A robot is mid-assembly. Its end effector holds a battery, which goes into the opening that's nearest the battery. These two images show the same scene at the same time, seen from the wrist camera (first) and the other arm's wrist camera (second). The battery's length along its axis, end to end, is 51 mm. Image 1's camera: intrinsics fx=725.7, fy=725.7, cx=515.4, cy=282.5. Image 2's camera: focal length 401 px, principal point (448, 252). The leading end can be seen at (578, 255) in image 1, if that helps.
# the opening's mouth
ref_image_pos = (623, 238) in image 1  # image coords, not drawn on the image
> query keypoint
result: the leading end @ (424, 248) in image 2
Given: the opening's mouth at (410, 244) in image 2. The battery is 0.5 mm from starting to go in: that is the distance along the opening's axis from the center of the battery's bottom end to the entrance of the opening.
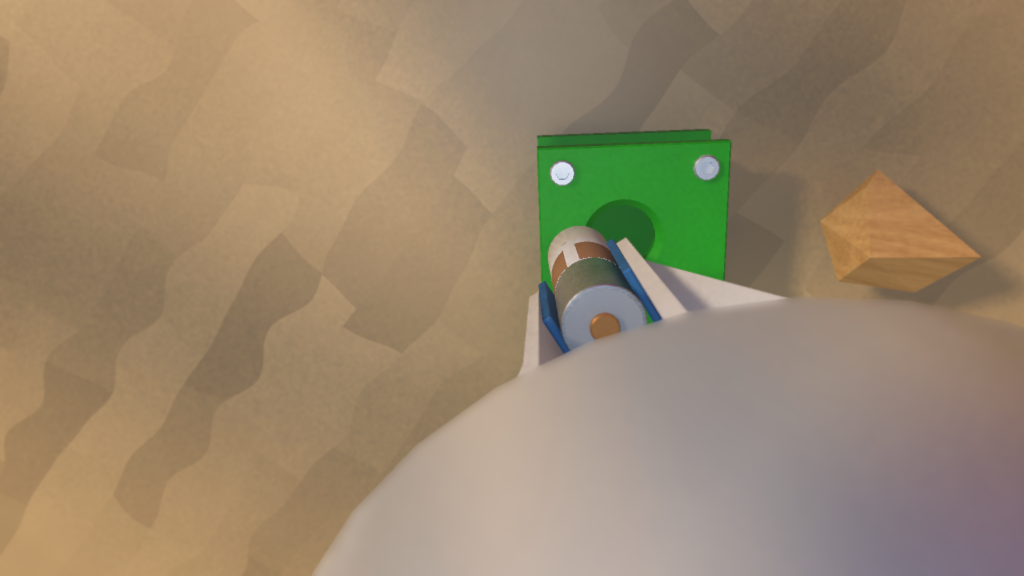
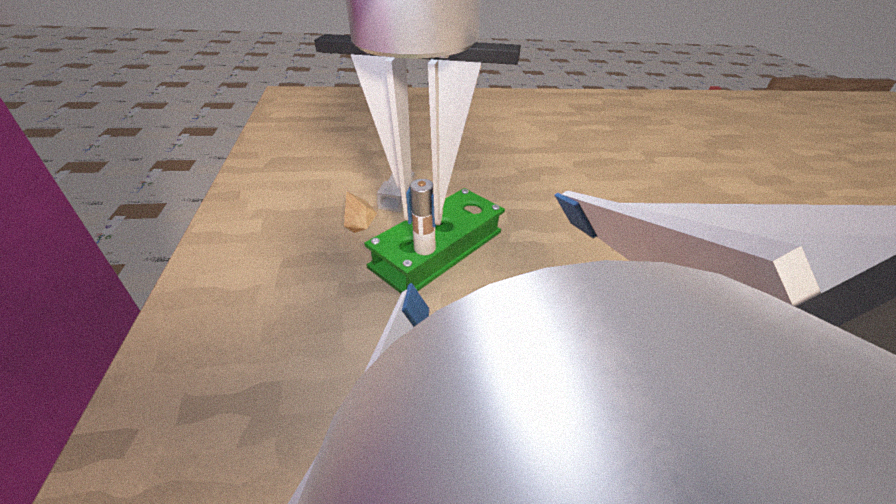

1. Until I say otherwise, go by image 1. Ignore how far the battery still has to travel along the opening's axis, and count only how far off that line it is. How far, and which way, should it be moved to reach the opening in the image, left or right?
10.8 mm right
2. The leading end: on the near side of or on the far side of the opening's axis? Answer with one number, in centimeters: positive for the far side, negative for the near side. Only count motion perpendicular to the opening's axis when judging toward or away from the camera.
0.07
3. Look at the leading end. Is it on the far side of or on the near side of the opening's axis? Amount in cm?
far side, 0.07 cm
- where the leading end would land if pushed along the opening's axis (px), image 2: (424, 248)
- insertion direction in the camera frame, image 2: [-0.06, 0.76, 0.65]
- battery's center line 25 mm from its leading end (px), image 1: (589, 285)
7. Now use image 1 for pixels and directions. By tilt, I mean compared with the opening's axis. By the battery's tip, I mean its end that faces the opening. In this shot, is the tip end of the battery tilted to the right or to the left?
It's tilted to the left.
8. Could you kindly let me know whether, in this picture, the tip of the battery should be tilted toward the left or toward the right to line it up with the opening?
The tip should be tilted toward the right.
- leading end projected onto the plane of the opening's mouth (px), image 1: (578, 255)
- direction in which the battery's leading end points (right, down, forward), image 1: [0.00, -0.27, 0.96]
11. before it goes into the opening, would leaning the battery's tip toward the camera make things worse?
no
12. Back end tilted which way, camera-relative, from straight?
Toward the camera.
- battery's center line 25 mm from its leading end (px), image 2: (423, 218)
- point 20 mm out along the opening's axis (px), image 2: (410, 220)
